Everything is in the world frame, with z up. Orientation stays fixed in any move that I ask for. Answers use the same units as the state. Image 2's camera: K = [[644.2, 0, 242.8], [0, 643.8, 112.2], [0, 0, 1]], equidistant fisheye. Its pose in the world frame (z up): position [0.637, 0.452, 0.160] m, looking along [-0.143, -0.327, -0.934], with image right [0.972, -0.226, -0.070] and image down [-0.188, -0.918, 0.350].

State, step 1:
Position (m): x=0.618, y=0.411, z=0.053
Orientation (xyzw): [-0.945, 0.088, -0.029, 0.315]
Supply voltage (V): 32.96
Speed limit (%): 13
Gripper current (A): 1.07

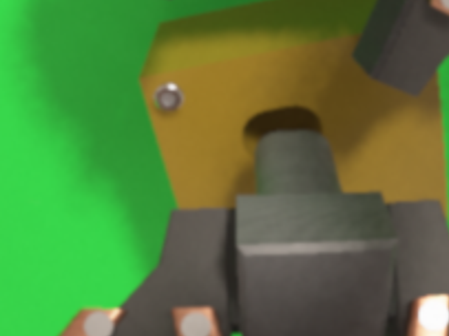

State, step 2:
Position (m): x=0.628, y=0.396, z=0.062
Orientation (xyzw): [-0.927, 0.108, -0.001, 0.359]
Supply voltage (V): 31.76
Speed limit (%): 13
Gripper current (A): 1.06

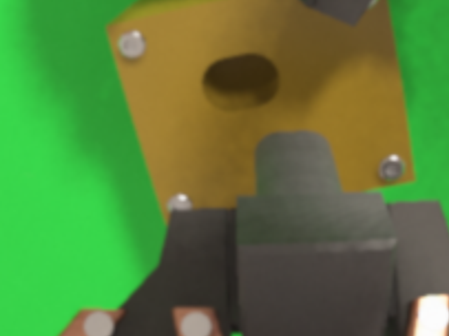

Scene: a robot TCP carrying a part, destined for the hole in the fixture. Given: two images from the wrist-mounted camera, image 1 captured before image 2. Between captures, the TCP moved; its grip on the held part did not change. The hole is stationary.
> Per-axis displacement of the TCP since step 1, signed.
x=0.010, y=-0.015, z=0.009
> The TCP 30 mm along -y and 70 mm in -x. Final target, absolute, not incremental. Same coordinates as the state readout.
x=0.558, y=0.366, z=0.062
